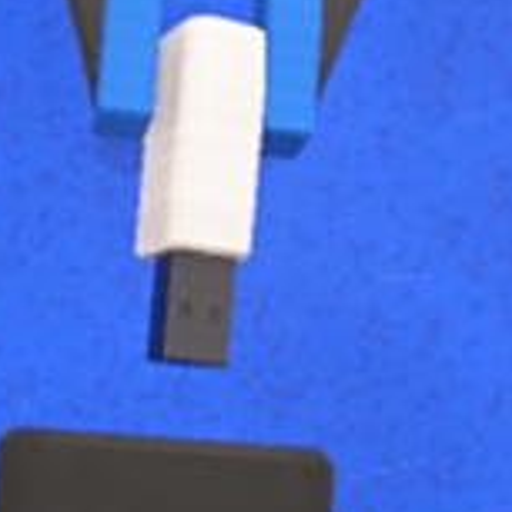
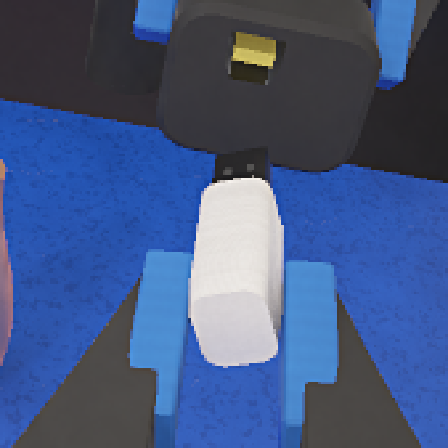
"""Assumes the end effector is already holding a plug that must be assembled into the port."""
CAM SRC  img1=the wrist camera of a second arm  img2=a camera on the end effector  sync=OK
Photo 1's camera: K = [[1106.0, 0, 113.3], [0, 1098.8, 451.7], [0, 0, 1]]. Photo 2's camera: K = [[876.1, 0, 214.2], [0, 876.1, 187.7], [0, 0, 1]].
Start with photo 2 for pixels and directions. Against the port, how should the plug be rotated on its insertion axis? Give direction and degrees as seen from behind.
Clockwise 26°

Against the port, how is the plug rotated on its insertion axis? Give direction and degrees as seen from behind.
Anticlockwise 26°

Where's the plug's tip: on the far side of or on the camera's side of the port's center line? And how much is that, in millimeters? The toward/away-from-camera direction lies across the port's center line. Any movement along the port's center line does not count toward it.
far side, 14.5 mm

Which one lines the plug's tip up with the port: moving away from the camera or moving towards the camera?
towards
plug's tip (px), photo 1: (181, 364)
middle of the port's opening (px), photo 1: (199, 441)
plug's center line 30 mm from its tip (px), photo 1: (205, 100)
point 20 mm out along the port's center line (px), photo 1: (213, 243)
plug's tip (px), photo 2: (246, 169)
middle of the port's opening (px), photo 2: (253, 59)
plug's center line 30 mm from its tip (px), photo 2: (236, 293)
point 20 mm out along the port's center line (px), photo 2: (250, 126)
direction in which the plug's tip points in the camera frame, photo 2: [0.07, -0.55, 0.83]
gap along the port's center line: 9.2 mm
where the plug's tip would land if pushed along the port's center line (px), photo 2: (247, 138)
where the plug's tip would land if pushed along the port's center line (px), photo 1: (175, 445)
